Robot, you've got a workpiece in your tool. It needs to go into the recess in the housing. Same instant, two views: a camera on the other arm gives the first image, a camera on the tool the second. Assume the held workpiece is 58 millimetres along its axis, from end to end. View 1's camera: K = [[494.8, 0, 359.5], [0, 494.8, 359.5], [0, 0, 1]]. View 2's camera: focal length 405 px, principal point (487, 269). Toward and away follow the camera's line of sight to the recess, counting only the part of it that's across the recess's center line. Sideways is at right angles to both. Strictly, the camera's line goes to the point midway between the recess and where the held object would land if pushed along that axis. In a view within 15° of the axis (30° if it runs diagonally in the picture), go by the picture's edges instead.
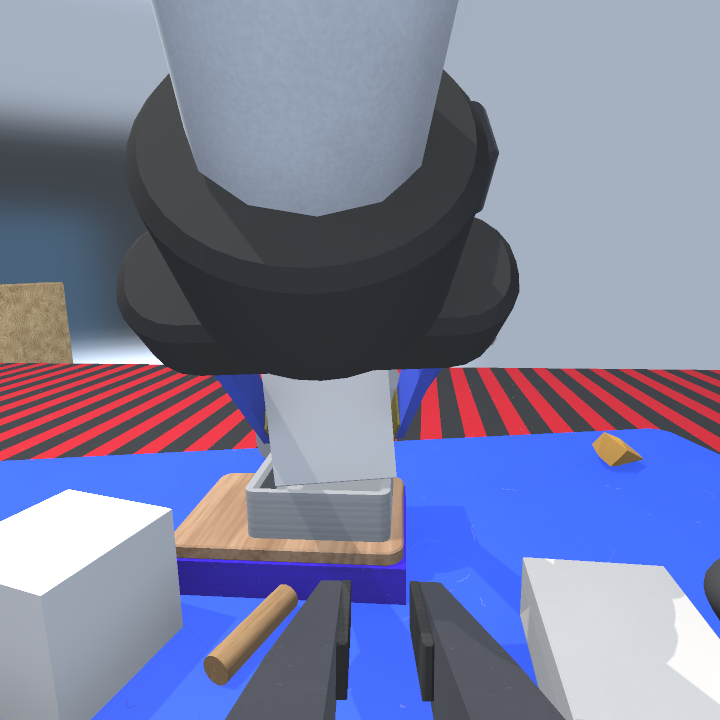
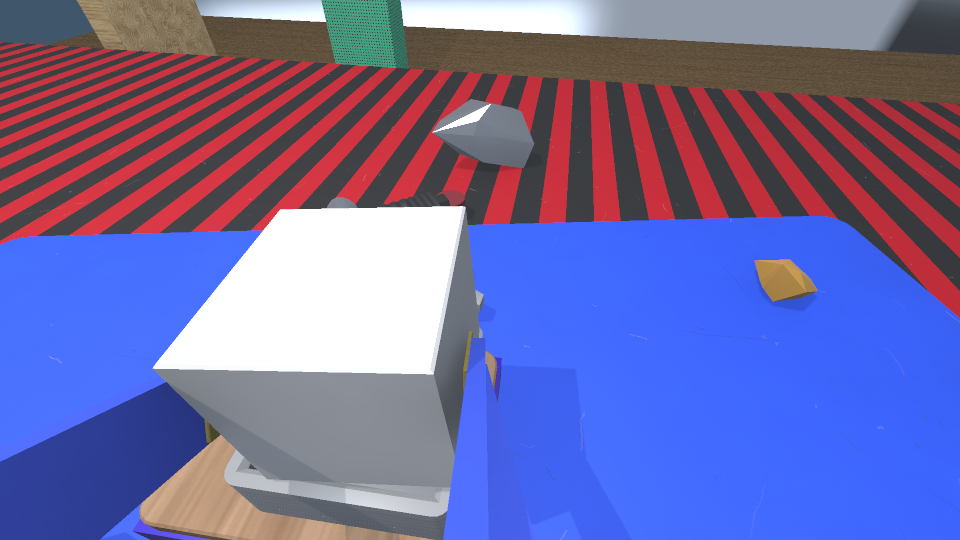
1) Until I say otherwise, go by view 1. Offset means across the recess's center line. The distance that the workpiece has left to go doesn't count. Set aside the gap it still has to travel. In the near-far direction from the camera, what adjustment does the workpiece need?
Move it farther from the camera.
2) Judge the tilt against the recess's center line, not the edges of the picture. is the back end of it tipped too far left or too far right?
left
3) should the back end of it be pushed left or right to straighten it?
right
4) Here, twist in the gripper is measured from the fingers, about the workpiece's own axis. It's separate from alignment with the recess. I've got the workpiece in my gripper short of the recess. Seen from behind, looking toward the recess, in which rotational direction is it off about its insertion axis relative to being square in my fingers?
Clockwise
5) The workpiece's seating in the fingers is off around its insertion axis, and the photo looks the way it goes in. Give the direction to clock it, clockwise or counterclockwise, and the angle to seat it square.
counterclockwise, 4°
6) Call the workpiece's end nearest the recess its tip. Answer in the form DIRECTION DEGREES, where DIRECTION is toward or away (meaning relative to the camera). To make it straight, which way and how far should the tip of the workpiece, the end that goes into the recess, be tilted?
away 2
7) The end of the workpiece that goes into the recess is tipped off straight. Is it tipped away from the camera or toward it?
toward
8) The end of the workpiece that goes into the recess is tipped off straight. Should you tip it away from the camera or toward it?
away
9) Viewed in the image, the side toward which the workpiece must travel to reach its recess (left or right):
Left
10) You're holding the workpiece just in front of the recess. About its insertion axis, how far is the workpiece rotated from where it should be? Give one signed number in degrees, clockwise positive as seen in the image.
-4°
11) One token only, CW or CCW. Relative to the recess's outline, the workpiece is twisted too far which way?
CCW
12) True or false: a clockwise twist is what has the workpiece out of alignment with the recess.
False
